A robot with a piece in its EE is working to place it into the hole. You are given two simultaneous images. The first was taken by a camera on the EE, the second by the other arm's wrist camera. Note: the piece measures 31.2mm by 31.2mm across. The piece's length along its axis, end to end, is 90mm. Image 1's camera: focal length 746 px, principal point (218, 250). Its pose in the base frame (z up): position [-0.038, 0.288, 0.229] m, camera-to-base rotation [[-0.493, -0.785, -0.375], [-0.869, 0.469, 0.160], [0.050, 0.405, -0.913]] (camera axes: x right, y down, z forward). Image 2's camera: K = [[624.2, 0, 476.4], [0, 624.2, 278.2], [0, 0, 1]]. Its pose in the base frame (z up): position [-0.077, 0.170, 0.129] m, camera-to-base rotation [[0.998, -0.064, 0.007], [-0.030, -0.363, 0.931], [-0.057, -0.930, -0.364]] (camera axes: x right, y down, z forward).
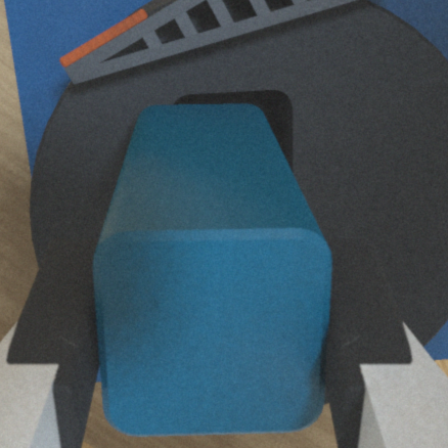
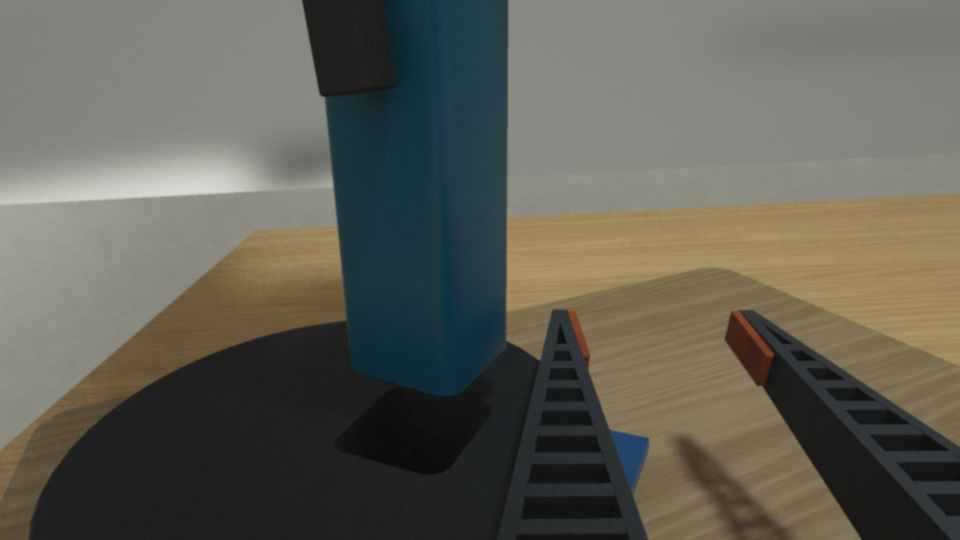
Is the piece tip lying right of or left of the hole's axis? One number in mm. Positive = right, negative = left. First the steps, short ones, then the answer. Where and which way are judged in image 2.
Leading end at (431, 358), hole at (415, 425)
Gap along the axis ≈ 14.8 mm
Pushed straight in, it lands at (435, 407)
Its miss has a component of 21.7 px right
Scale that way ≈ 3.9 px/mm
Offset = 21.7 / 3.9 = 5.6 mm
Answer: +5.6
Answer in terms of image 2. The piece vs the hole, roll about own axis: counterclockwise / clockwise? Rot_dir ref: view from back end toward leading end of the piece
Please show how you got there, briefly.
Across its leading end, its midline runs from (384, 346) to (481, 371)
Matched to the hole, that would run from (383, 347) to (482, 370)
So it's rolled about 2° clockwise
Answer: clockwise
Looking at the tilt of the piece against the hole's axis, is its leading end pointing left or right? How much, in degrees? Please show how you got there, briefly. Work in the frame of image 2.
Leading end at (431, 358)
50 mm back along its center line: (422, 162)
If it were straight, that would be at (412, 162)
The difference has a component of 9.5 px right
At about 4.46 px/mm, that's 9.5 / 4.46 = 2.1 mm
Its back end leans asin(2.1 / 50) = 2° that way, so its leading end points left
Answer: left, 2 degrees
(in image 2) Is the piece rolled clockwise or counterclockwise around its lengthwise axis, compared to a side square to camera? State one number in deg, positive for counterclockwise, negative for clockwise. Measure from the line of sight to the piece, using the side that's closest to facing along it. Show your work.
Across its leading end, its midline runs from (384, 346) to (481, 371)
Square to the camera, that would run from (373, 361) to (487, 355)
So it's rolled about 33° clockwise
Answer: -33
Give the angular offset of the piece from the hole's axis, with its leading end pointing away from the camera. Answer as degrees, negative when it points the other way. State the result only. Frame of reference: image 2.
+1
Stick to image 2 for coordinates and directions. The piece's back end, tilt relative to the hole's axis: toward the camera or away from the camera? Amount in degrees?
toward, 1 degree
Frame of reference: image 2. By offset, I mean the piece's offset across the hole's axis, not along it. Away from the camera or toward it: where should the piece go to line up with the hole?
Toward it
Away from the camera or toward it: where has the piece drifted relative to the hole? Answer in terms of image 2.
Away from it
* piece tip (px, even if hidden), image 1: (202, 166)
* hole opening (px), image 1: (233, 151)
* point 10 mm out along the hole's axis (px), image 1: (236, 162)
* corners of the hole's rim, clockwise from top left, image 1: (169, 95), (292, 88), (293, 204), (177, 211)
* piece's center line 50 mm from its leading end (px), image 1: (206, 237)
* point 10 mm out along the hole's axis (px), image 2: (412, 391)
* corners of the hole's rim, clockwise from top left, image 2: (325, 447), (396, 383), (498, 404), (441, 479)
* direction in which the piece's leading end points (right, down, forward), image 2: [0.01, 0.93, 0.37]
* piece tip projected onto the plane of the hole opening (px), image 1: (200, 150)
